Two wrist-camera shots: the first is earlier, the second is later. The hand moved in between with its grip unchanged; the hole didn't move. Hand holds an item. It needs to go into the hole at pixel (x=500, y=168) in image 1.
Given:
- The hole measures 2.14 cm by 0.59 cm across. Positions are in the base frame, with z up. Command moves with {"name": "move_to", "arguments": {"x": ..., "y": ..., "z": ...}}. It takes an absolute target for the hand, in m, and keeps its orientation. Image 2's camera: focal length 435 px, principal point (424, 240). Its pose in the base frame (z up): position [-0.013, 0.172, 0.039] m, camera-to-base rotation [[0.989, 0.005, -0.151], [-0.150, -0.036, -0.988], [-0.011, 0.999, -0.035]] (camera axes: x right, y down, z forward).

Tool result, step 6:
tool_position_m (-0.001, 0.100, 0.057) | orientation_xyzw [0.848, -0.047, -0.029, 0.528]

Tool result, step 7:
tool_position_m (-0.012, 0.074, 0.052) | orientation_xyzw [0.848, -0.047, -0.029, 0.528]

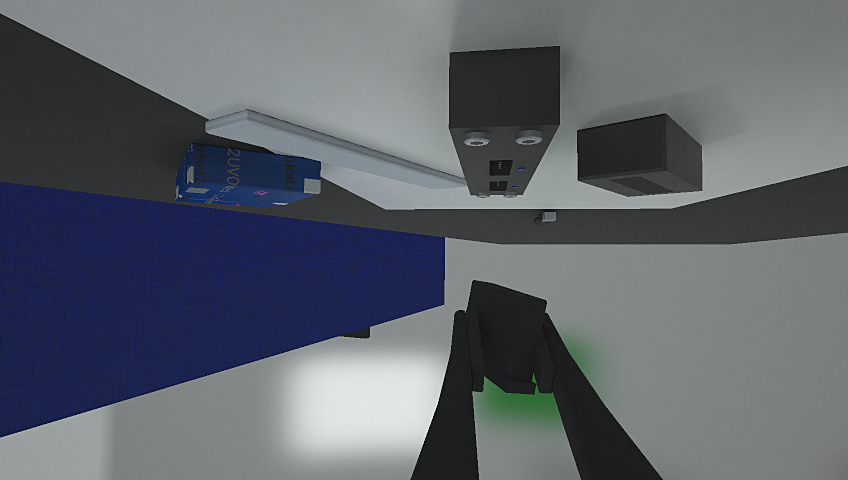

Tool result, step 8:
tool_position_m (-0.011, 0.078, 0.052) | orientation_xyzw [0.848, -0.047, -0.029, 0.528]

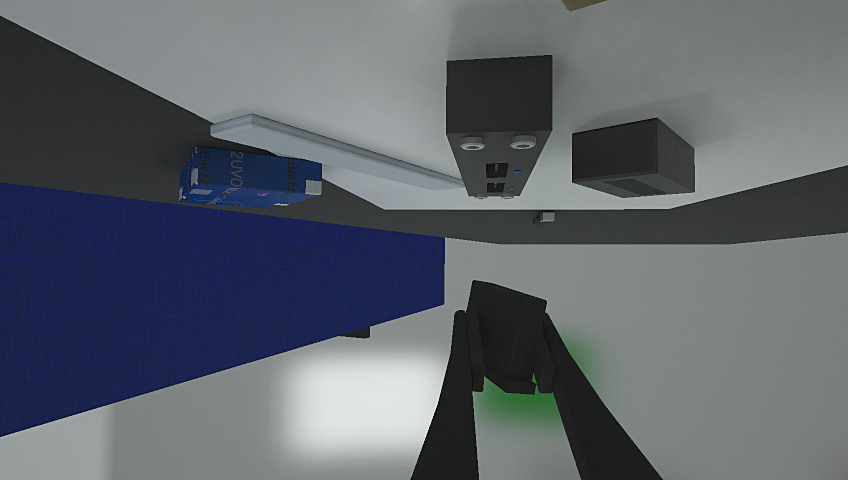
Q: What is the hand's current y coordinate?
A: 0.078
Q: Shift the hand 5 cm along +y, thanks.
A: {"name": "move_to", "arguments": {"x": -0.011, "y": 0.128, "z": 0.052}}
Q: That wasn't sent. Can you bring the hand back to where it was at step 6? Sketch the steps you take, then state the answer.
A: Now at (-0.011, 0.078, 0.052)
Move by (0.010, 0.022, 0.005)
x: -0.011 + 0.010 = -0.001
y: 0.078 + 0.022 = 0.100
z: 0.052 + 0.005 = 0.057
So: {"name": "move_to", "arguments": {"x": -0.001, "y": 0.100, "z": 0.057}}
